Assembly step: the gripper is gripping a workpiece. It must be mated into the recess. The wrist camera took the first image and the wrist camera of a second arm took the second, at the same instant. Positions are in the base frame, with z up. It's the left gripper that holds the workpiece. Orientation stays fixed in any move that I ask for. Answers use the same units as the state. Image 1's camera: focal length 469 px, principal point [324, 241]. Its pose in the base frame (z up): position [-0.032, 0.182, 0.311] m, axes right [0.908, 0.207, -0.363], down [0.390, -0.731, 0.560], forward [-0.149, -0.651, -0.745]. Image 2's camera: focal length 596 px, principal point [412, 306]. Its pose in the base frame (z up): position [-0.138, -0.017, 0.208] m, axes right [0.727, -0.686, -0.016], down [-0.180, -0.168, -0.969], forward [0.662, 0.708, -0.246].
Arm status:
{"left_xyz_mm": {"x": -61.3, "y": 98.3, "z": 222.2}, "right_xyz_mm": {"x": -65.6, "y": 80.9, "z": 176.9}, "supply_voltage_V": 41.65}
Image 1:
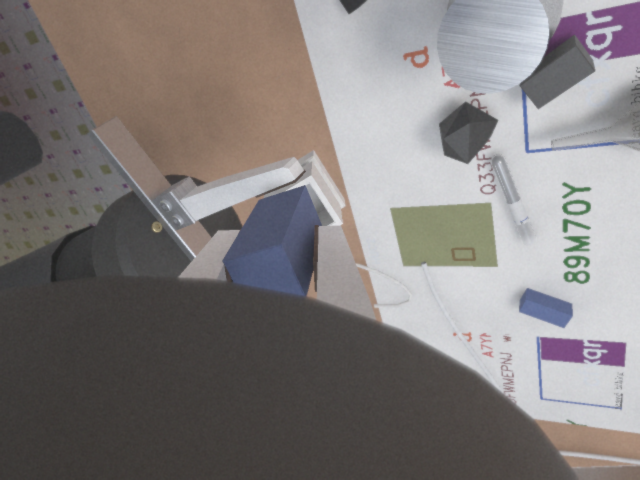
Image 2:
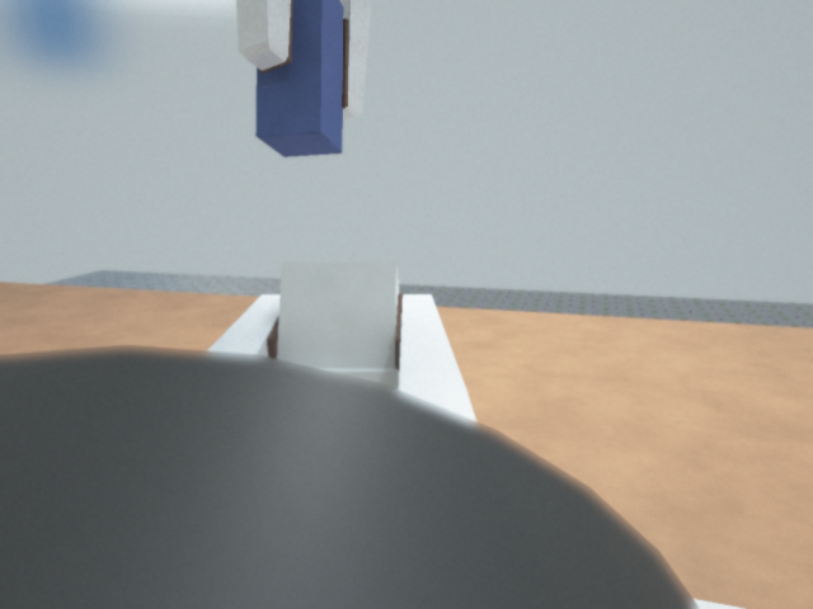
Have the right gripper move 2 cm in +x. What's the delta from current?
{"x": 20.0, "y": 0.0, "z": 0.0}

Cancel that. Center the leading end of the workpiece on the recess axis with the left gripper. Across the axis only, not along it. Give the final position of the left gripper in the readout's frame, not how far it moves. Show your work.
Now at {"x": -61.3, "y": 98.3, "z": 222.2}
Move by {"x": 5.0, "y": -10.5, "z": 1.8}
x: -61.3 + 5.0 = -56.3
y: 98.3 - 10.5 = 87.8
z: 222.2 + 1.8 = 224.0
So: {"x": -56.3, "y": 87.8, "z": 224.0}
